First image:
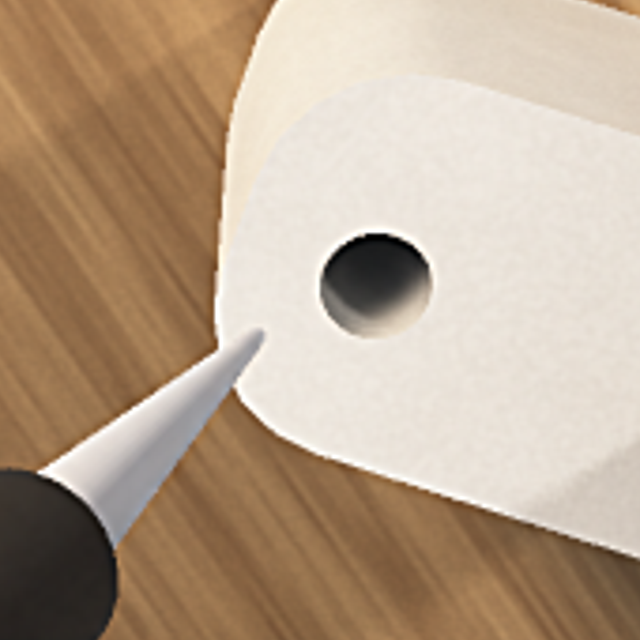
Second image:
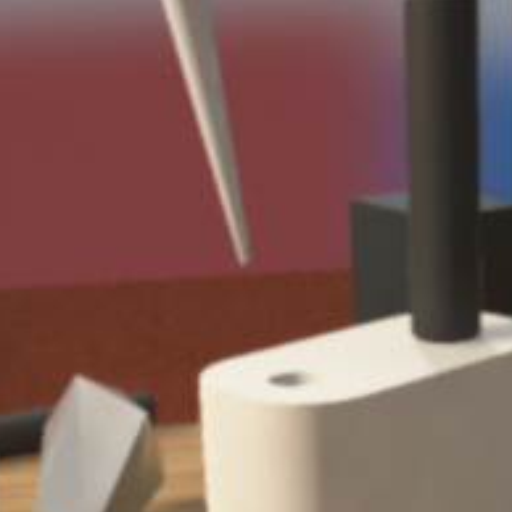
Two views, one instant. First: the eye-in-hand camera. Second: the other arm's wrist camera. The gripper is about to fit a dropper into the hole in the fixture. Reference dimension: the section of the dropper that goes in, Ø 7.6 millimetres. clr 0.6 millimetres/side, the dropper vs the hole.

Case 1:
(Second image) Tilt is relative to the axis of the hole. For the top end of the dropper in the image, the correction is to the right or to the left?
right

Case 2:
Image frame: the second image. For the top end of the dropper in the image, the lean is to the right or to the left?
left

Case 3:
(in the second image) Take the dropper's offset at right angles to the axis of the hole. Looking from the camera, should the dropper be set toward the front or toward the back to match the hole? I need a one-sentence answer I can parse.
It should be set toward the back.

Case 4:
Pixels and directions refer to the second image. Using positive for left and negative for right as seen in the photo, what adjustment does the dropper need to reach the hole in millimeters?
-6.6 mm

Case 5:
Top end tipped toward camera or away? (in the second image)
toward
